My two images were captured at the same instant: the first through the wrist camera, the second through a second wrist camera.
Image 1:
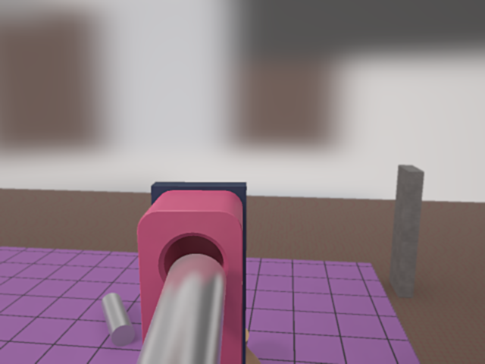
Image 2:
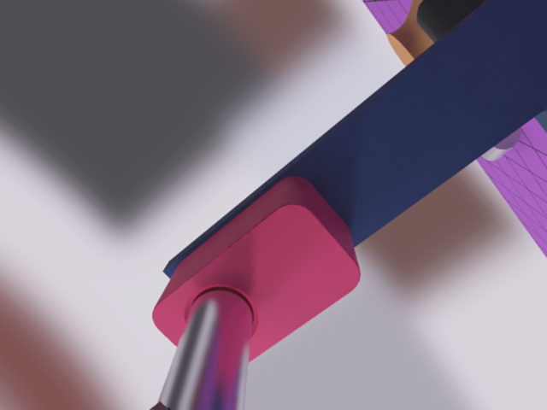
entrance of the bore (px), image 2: [221, 317]
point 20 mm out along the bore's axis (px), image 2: [211, 349]
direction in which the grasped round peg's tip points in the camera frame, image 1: [0.00, -0.27, 0.96]
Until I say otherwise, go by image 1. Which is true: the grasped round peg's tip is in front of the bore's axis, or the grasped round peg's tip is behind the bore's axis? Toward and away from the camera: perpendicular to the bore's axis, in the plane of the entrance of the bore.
behind
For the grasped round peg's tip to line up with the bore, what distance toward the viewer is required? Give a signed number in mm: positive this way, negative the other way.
3
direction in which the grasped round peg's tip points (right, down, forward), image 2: [0.00, -0.27, 0.96]
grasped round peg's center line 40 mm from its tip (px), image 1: [183, 345]
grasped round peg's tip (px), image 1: [196, 280]
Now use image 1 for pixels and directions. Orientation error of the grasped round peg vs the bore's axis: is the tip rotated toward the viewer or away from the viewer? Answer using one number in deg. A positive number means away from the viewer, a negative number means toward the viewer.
-4
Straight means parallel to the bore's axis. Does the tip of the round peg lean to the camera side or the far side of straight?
It leans to the camera side, by 4°.
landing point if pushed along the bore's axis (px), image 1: [198, 273]
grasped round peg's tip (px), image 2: [220, 319]
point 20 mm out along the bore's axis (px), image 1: [187, 287]
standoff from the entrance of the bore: 7 mm
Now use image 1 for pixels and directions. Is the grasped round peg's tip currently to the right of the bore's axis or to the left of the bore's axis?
right
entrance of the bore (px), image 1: [193, 266]
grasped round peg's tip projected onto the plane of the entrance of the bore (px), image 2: [223, 309]
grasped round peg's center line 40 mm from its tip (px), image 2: [205, 390]
